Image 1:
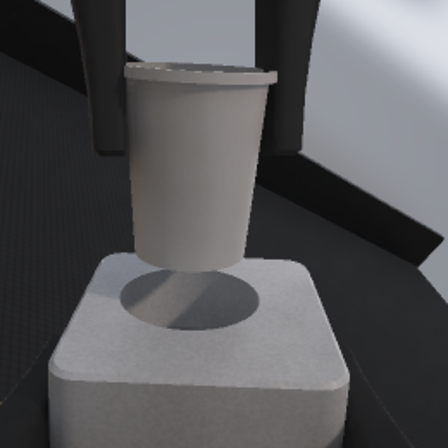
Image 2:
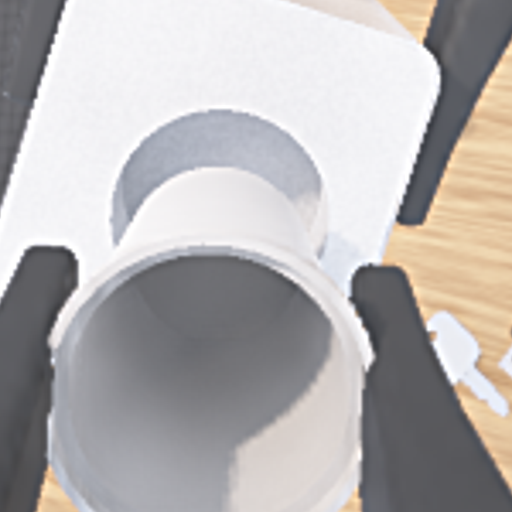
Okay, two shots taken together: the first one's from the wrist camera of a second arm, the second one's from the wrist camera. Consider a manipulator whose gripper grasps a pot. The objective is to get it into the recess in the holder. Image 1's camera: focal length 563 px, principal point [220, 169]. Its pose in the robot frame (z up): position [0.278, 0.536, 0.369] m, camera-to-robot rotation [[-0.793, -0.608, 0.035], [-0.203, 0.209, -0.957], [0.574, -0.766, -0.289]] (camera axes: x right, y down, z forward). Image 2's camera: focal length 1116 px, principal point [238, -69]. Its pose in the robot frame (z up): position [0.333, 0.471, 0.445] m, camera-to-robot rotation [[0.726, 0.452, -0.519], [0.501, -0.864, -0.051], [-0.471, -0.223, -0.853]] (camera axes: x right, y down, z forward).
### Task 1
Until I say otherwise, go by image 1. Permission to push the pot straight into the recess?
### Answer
Yes. It's lined up and straight, so guide it straight in.
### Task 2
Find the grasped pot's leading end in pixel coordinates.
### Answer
[189, 250]
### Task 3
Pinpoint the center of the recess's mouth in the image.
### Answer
[190, 295]
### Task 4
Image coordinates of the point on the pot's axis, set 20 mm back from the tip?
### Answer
[193, 156]
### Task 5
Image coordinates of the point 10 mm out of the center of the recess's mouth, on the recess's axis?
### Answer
[192, 250]
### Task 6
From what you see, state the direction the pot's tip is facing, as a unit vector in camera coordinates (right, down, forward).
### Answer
[-0.05, 0.97, 0.22]
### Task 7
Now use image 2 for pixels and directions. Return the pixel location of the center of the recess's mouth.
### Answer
[219, 218]
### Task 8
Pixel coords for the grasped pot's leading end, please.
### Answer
[217, 257]
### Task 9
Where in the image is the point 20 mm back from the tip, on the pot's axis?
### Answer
[213, 322]
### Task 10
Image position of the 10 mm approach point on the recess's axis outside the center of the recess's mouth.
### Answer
[218, 243]
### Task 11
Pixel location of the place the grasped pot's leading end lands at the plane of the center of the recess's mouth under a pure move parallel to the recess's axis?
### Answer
[219, 232]
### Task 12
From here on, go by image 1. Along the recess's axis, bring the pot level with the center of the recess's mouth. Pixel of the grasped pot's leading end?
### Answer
[188, 291]
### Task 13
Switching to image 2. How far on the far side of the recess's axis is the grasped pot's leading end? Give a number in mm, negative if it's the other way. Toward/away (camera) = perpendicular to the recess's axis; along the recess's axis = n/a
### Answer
2.0
